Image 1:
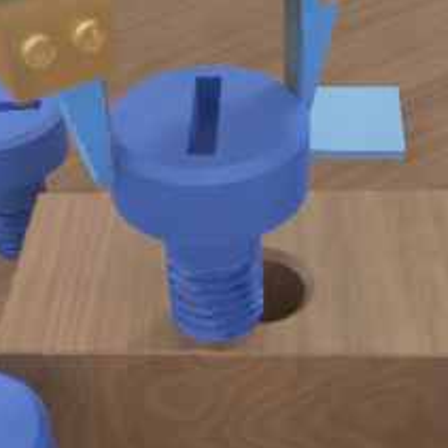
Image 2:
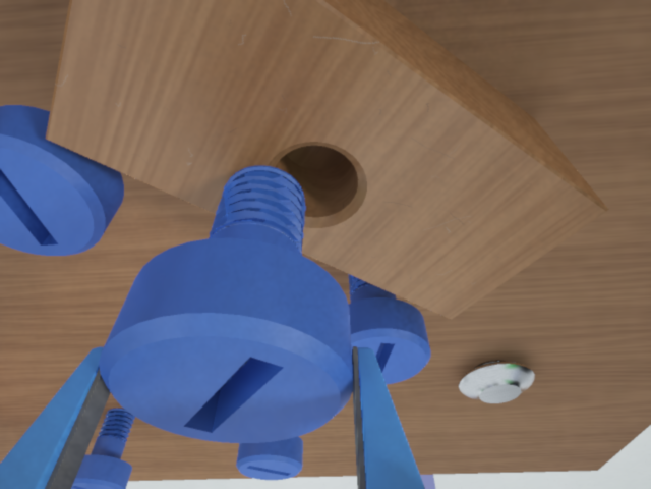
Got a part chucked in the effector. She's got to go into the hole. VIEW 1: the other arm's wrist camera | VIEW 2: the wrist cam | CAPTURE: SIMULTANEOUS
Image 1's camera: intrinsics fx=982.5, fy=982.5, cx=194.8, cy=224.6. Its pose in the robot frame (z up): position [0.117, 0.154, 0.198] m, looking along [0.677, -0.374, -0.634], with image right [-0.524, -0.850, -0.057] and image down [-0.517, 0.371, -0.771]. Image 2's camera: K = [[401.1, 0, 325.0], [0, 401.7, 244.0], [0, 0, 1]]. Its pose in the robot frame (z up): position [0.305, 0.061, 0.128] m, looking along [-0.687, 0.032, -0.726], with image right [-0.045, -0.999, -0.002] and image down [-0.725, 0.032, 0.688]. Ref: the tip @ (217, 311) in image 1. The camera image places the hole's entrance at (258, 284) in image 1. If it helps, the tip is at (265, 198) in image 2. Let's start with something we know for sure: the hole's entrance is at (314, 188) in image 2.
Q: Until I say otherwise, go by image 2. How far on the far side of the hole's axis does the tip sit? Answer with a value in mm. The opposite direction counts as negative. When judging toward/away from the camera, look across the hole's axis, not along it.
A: 4.5
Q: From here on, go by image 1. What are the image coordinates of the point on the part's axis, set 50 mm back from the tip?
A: (205, 115)
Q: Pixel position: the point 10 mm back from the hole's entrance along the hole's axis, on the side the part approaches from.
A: (257, 249)
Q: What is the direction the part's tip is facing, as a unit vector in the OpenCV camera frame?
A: [0.06, 0.77, 0.63]
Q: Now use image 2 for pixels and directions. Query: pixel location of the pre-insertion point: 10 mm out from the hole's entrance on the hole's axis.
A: (313, 215)
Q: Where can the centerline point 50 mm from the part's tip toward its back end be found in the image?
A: (228, 397)
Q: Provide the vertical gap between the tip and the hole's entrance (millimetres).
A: 0.1 mm
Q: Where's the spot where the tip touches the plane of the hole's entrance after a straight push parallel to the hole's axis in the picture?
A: (265, 198)
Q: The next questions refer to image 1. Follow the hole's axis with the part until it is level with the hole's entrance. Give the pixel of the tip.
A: (217, 312)
